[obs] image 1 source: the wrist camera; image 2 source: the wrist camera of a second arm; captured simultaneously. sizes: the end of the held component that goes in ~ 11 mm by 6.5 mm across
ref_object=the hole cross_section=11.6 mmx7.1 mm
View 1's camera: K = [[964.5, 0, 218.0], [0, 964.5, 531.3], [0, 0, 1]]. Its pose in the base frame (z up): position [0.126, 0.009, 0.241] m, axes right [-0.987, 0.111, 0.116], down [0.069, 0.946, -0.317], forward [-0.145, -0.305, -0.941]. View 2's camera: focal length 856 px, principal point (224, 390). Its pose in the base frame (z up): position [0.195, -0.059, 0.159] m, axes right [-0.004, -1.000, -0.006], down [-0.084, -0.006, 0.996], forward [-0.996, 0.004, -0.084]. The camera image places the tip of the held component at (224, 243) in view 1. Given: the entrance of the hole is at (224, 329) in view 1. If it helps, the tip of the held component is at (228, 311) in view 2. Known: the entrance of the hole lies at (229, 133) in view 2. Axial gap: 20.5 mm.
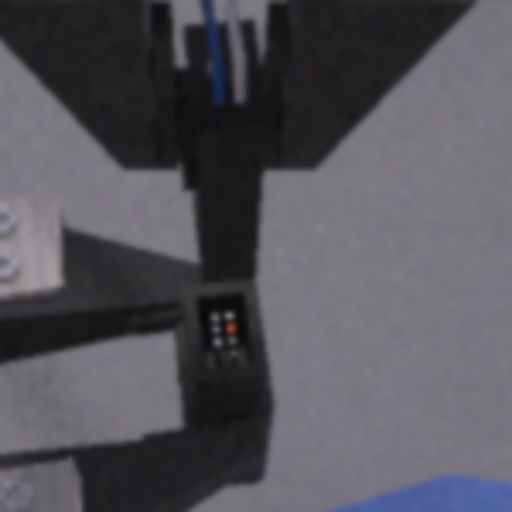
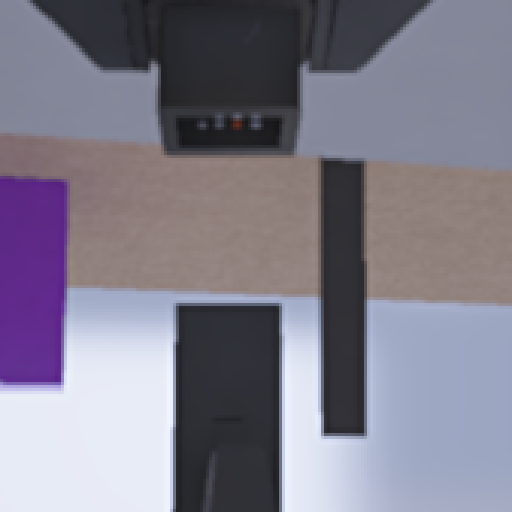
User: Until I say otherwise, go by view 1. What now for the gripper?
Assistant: It's lined up and straight, so guide it straight in.
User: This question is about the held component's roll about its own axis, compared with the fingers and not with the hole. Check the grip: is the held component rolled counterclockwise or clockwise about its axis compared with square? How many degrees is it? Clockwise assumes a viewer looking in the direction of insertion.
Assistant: counterclockwise, 6°
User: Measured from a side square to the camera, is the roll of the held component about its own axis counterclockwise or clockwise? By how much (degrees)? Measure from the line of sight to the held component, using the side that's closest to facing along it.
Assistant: counterclockwise, 7°
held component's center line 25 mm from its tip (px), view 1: (225, 89)
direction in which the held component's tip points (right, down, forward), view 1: [0.00, 0.31, 0.95]
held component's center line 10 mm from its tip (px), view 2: (227, 404)
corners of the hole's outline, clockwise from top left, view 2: (174, 116), (283, 117), (279, 148), (178, 148)
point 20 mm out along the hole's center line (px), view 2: (227, 307)
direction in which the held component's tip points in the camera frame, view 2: [0.01, -0.98, 0.20]
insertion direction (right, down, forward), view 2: [0.01, -0.98, 0.20]
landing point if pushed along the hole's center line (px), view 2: (229, 132)
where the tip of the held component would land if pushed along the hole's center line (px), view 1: (222, 329)
